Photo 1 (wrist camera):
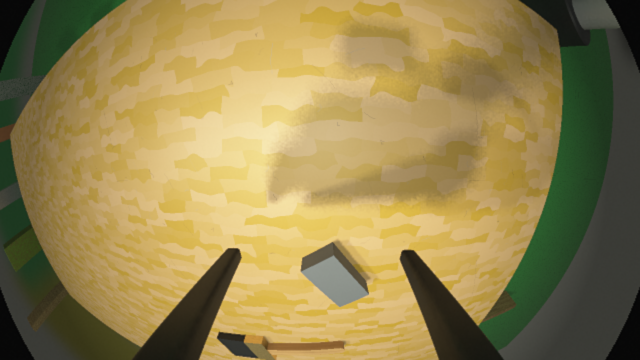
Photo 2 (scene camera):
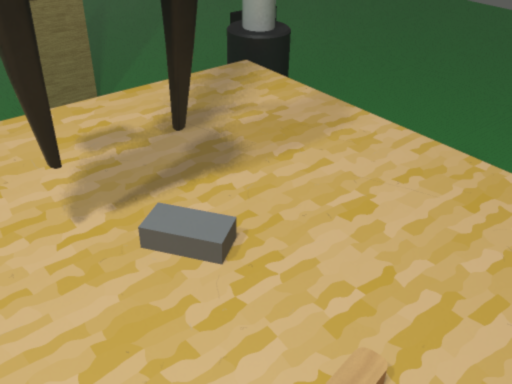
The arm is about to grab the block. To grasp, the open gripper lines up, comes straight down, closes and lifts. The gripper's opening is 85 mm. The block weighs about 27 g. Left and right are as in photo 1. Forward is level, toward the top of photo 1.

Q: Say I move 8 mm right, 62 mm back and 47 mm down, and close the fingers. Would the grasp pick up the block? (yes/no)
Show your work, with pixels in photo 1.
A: Open fingertips: (280, 275) and (378, 274)
Their height above the table: 6 mm
Way in: clear.
The fingers overlap it by 11 mm from their tips.
Width at the pads: 39 mm
Once gripped, the pads press on it about 20° from head-on.
Weight: about 27 g
Center of mass: (336, 277), 2 mm horizontally from the middle of where it's gripped
The pads can hold that.
Answer: yes

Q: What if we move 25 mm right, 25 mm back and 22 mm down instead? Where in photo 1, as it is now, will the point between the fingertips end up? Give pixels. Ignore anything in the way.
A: (358, 264)

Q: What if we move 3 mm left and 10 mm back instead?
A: (315, 271)

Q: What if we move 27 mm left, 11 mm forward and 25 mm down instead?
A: (275, 214)

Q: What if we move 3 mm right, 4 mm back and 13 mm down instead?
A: (326, 248)
